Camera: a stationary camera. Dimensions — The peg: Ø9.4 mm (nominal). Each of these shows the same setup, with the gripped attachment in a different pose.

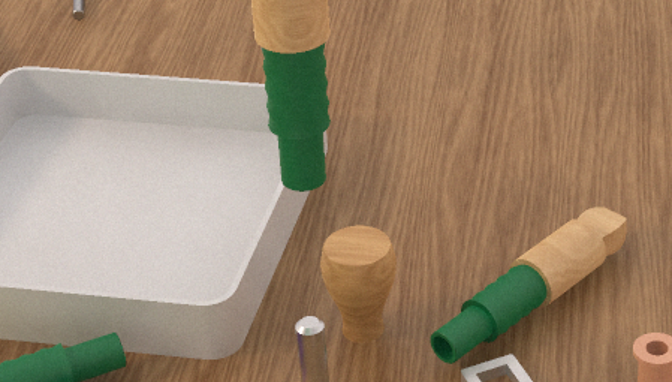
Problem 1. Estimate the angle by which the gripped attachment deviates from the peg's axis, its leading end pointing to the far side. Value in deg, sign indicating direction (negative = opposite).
0
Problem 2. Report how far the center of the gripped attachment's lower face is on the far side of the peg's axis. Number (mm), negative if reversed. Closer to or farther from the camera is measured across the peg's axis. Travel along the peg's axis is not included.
+0.7
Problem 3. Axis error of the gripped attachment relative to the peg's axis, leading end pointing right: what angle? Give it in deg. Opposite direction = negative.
-1
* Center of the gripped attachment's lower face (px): [303, 179]
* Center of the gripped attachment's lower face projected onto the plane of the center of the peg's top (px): [317, 319]

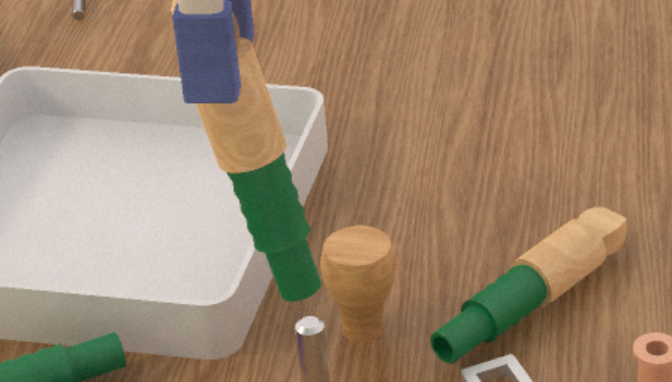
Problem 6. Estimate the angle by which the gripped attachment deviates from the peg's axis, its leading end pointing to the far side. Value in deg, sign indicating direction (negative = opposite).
-7
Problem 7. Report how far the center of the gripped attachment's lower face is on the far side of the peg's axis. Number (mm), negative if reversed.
+0.3
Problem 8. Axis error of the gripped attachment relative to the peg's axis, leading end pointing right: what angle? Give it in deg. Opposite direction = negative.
+12
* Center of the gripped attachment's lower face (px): [301, 289]
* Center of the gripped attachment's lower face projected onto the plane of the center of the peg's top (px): [304, 322]

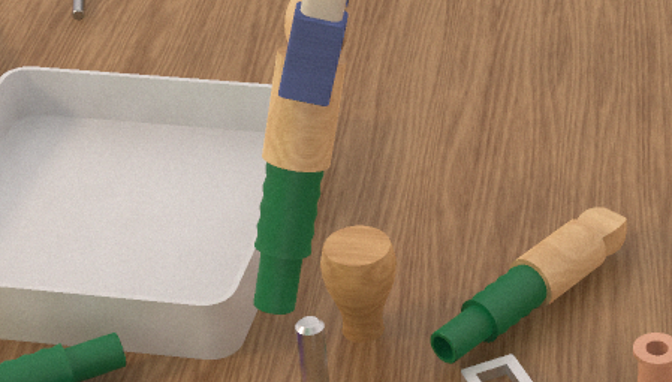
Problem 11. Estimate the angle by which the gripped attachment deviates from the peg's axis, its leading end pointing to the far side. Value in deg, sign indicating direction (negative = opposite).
-15
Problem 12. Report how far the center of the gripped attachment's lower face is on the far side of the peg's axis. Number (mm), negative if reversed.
+6.0
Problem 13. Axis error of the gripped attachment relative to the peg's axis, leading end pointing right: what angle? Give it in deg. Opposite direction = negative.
-14
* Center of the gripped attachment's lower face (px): [274, 306]
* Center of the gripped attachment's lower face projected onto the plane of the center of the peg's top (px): [275, 314]

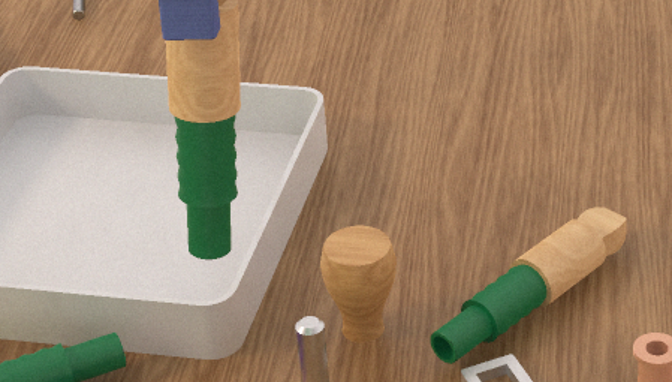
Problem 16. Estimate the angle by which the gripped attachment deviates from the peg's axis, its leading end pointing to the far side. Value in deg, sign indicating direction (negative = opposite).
-6
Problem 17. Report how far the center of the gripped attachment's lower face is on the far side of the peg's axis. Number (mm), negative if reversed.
+12.8
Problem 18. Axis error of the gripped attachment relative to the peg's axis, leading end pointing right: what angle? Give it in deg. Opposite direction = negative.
-5
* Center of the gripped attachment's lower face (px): [210, 249]
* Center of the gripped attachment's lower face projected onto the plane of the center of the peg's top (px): [218, 308]
